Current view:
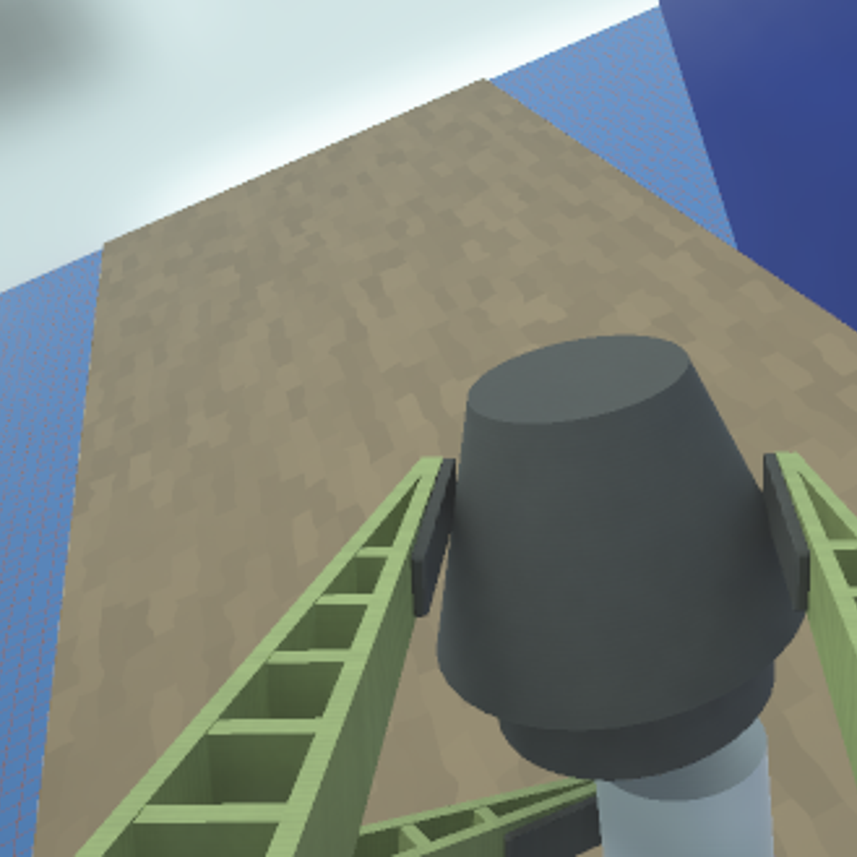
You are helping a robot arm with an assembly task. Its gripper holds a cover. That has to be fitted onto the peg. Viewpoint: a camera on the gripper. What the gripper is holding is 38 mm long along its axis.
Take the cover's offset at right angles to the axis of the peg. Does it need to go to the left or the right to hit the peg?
right
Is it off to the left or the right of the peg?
left
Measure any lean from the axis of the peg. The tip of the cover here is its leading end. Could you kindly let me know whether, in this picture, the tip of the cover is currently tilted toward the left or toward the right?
The tip is tilted toward the right.
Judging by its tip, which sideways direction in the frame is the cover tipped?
Right
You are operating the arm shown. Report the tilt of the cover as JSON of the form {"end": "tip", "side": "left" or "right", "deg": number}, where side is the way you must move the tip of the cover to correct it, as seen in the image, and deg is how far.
{"end": "tip", "side": "left", "deg": 4.6}
